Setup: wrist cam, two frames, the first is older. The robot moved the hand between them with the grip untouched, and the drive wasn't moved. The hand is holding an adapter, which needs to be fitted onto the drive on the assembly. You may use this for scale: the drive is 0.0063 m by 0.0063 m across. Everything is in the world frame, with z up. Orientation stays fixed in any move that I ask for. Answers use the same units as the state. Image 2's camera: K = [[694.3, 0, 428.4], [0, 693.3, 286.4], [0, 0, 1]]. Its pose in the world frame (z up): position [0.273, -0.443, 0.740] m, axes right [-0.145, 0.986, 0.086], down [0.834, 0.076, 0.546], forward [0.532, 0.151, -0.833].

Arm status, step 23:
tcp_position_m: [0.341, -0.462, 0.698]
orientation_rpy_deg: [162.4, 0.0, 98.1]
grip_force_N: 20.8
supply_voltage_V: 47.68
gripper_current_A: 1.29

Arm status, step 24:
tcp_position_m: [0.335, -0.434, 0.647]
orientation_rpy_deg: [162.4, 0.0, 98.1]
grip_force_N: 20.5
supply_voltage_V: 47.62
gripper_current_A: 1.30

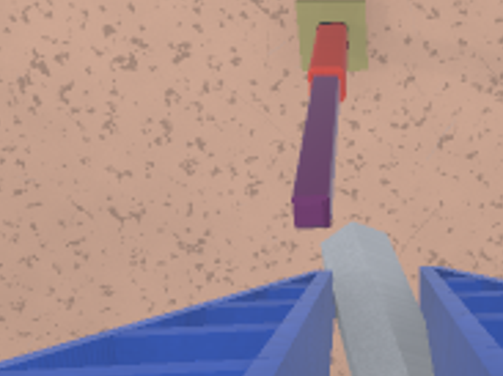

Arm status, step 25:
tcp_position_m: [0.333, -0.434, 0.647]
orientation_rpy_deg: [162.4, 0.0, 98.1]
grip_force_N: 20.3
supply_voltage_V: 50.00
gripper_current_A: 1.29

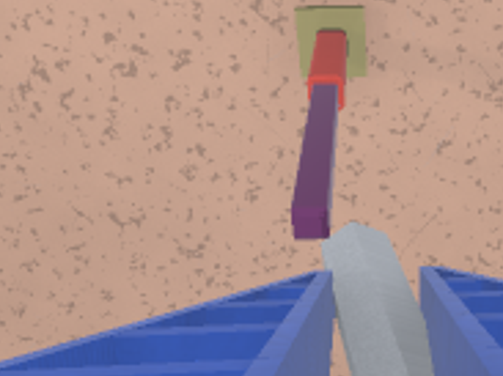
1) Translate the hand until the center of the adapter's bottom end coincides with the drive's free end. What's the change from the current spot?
[-0.004, -0.008, -0.001]
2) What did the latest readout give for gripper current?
1.29 A
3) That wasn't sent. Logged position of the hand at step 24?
[0.335, -0.434, 0.647]
